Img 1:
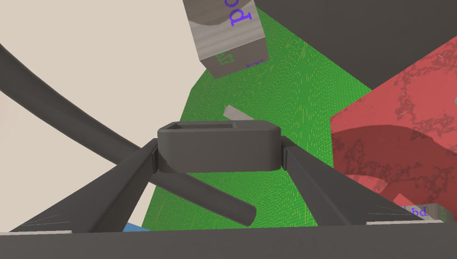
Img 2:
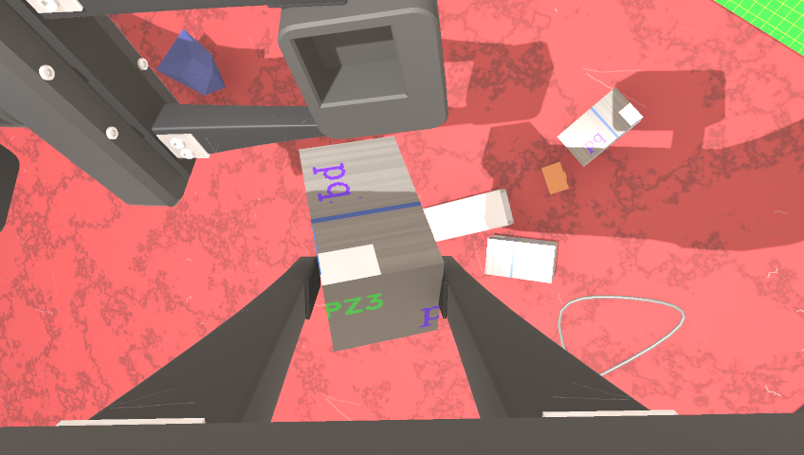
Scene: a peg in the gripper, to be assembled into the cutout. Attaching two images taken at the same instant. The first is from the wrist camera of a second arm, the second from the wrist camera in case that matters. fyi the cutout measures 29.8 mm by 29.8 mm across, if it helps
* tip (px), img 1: (237, 60)
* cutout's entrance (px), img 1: (203, 125)
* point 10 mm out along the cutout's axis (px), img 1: (203, 104)
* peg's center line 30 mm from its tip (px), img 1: (220, 4)
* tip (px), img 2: (350, 179)
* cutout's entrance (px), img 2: (353, 70)
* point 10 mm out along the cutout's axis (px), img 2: (352, 94)
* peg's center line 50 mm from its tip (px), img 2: (383, 300)
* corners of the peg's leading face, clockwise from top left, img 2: (298, 149), (394, 136), (394, 204), (310, 218)
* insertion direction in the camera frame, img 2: [-0.02, -0.89, 0.45]
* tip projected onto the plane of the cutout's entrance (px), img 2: (352, 106)
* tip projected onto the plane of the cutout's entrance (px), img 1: (238, 125)

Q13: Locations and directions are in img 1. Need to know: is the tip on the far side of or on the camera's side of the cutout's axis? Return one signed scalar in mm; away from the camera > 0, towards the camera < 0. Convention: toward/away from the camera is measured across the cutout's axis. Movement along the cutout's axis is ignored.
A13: -4

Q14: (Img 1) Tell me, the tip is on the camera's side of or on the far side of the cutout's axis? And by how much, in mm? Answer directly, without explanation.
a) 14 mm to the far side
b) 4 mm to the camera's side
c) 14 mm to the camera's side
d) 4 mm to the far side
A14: b

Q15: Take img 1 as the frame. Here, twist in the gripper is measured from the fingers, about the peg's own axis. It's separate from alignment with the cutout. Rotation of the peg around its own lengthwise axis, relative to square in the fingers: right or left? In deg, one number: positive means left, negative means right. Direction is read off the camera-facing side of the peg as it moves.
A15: -1.9

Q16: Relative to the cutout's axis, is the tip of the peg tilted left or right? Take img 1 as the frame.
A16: right

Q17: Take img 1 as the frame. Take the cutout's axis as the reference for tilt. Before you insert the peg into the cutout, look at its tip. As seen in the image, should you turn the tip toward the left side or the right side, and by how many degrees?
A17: The left side, 14.5 degrees

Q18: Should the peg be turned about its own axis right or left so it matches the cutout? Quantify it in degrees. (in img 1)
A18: right, 11.3 degrees

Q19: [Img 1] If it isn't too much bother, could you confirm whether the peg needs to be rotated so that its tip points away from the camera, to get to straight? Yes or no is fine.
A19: Yes

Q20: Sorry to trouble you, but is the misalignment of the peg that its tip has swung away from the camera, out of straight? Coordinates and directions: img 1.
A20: No
